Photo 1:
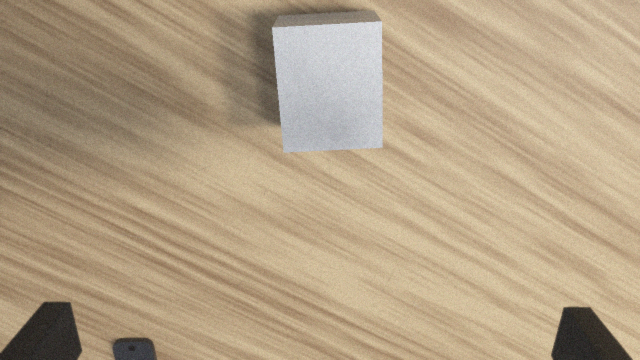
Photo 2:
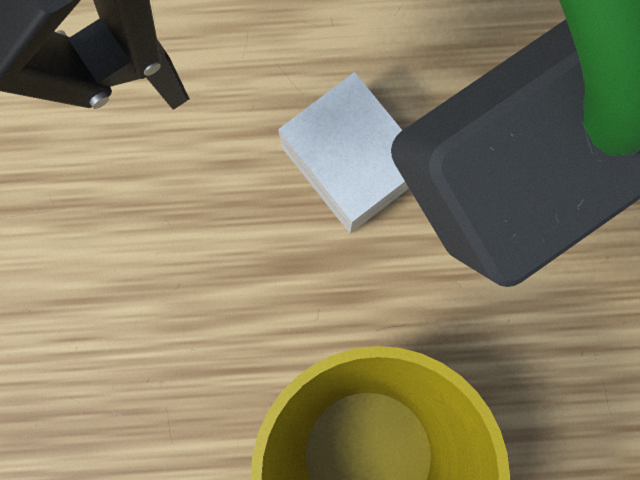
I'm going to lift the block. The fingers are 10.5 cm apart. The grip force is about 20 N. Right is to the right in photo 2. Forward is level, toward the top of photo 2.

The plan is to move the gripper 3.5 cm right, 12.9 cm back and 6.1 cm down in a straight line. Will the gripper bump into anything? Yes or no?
Yes
